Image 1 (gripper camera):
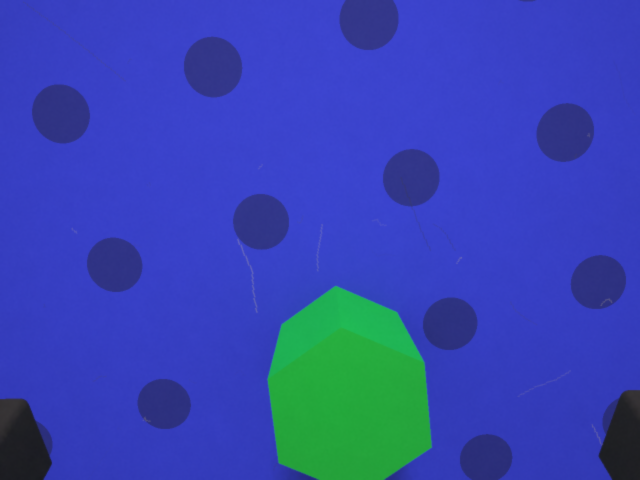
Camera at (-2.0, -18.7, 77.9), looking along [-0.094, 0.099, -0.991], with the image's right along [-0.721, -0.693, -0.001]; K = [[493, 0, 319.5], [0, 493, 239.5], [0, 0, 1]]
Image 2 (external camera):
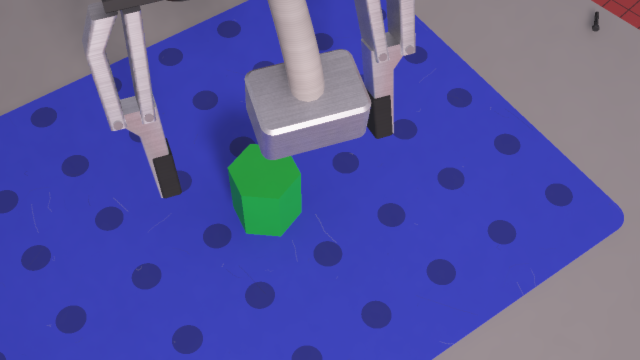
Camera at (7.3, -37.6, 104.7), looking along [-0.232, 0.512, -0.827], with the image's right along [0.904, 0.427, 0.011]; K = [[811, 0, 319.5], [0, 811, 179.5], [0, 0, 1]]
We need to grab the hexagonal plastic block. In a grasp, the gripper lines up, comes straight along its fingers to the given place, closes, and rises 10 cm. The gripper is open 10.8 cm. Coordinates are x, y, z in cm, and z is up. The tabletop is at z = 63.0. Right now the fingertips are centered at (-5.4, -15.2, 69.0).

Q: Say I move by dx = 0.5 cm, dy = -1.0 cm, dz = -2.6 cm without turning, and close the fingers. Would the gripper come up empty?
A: No

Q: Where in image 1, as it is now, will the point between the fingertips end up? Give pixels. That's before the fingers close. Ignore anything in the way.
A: (336, 328)

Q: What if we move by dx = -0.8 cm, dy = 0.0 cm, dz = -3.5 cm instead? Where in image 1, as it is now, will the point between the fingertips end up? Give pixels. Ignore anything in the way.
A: (345, 380)

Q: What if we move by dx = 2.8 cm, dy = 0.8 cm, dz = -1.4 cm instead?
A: (207, 335)

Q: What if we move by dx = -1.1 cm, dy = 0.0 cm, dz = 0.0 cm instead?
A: (365, 465)

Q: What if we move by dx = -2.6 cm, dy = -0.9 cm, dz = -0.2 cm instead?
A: (448, 475)
